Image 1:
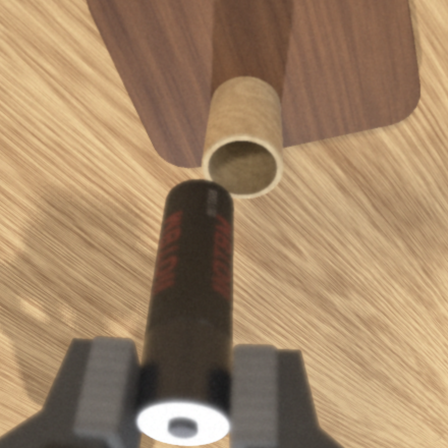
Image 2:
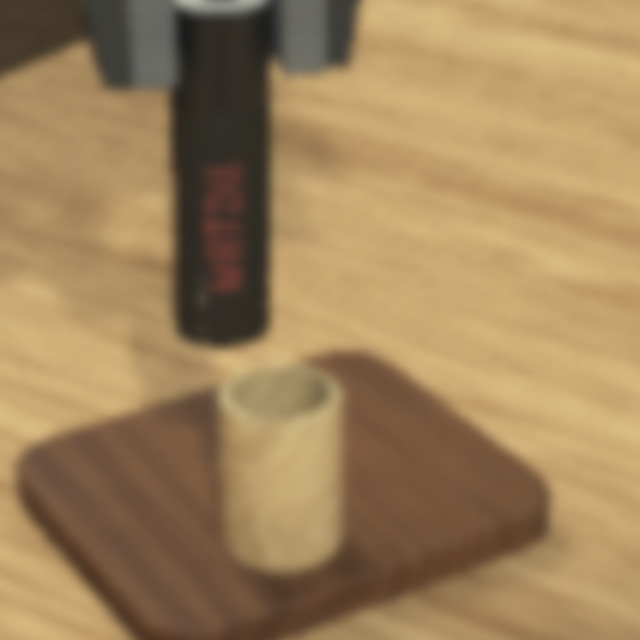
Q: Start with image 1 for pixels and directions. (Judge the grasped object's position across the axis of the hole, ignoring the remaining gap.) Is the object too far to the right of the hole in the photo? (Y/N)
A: N
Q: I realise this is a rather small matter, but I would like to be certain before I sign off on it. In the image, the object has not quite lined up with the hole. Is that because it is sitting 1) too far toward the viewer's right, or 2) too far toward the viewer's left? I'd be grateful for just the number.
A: 2
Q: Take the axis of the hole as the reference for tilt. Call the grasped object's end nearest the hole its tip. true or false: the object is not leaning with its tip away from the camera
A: false
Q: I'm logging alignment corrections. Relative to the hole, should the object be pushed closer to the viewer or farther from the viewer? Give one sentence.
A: It should be pushed closer to the viewer.
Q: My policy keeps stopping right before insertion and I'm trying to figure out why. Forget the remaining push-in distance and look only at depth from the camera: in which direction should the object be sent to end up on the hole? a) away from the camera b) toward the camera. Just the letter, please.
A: b
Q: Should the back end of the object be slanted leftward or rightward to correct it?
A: It should be slanted leftward.
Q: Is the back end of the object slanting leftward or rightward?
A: It slants rightward.
